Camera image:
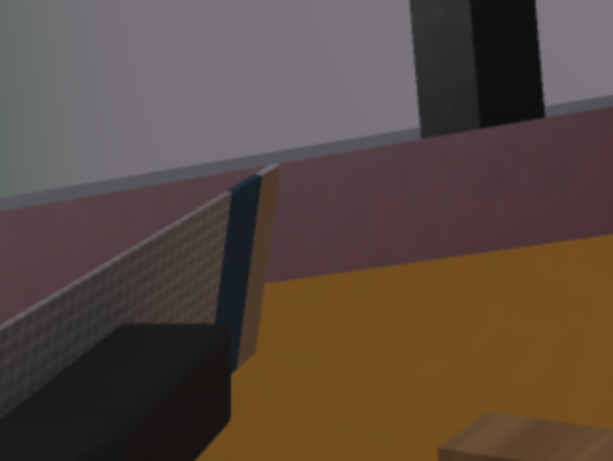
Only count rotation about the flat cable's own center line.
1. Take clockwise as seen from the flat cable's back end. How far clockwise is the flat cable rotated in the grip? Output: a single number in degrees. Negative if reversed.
8
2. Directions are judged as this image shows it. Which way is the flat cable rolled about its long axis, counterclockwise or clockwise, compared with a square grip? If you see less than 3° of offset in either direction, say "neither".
Clockwise
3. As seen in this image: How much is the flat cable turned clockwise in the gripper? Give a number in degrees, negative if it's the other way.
8
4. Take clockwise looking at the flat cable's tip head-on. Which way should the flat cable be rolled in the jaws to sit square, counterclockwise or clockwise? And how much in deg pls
Clockwise, 8°
